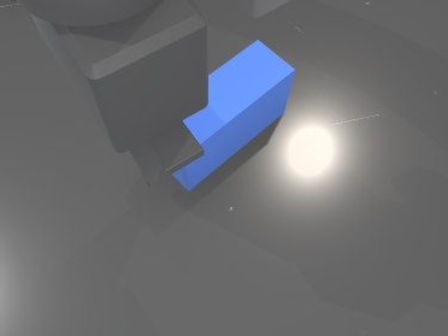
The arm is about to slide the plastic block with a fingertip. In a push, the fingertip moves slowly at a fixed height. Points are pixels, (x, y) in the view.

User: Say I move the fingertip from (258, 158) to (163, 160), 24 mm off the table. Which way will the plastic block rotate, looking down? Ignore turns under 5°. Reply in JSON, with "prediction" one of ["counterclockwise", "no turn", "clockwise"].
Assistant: {"prediction": "clockwise"}
